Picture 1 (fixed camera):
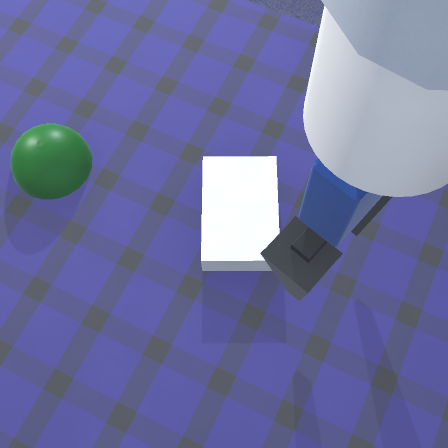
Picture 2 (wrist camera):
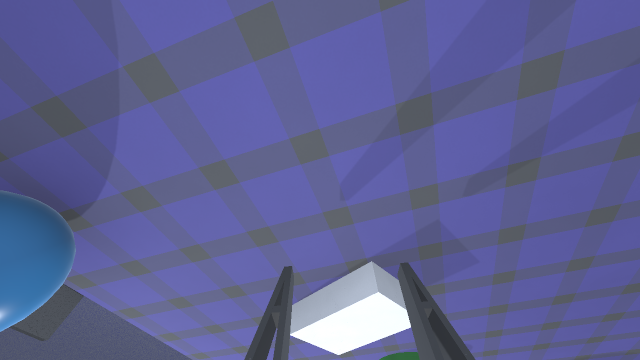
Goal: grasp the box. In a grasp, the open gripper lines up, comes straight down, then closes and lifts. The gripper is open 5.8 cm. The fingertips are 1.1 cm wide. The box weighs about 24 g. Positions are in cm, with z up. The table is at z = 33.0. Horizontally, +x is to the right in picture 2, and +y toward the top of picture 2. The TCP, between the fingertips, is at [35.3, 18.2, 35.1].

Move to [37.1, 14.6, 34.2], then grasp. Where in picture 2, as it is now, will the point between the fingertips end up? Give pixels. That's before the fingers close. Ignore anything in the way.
[368, 290]

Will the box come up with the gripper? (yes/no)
no
